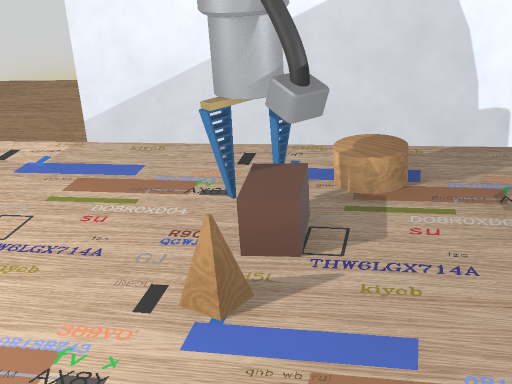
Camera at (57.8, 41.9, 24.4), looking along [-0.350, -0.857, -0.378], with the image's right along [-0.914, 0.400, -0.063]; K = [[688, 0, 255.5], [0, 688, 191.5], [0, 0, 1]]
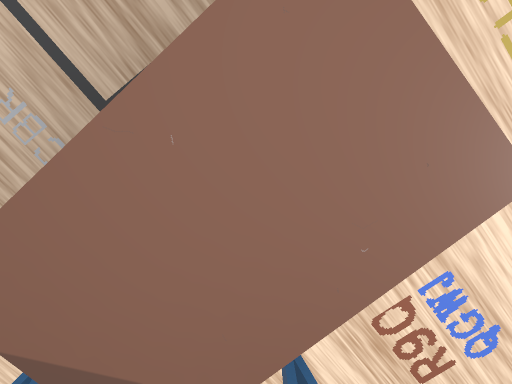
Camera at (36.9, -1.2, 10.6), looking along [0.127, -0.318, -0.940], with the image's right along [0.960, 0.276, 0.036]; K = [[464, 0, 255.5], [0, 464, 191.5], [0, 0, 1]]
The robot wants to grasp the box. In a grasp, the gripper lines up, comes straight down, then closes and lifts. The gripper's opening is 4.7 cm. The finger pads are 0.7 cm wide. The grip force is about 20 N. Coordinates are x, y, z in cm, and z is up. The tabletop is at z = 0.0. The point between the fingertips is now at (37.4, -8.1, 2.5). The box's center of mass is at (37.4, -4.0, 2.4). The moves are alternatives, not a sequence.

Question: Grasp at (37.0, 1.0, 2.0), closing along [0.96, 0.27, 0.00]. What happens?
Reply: The fingers miss it, and close on air.

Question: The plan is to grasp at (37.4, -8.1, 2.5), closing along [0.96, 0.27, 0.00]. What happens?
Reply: A finger catches its edge, and pushes it aside.
